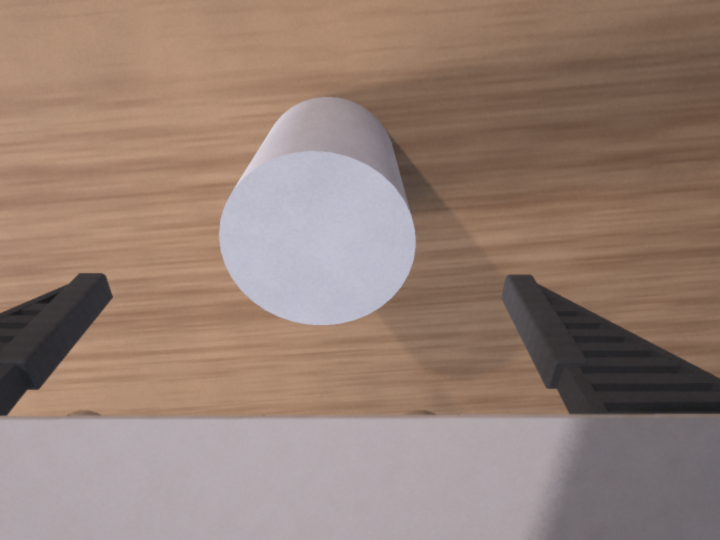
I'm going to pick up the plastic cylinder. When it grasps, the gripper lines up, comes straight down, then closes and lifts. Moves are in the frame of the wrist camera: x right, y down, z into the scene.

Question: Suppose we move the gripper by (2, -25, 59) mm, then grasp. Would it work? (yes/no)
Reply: yes

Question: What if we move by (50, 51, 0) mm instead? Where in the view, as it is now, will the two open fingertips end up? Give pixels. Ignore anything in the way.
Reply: (329, 510) and (718, 507)

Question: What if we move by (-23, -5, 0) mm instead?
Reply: (9, 265) and (402, 266)

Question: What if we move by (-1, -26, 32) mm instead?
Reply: (166, 194) and (466, 196)

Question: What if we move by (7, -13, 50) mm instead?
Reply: (213, 242) and (476, 244)

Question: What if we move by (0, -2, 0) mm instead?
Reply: (110, 275) and (502, 276)

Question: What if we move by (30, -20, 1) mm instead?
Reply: (244, 196) and (631, 199)
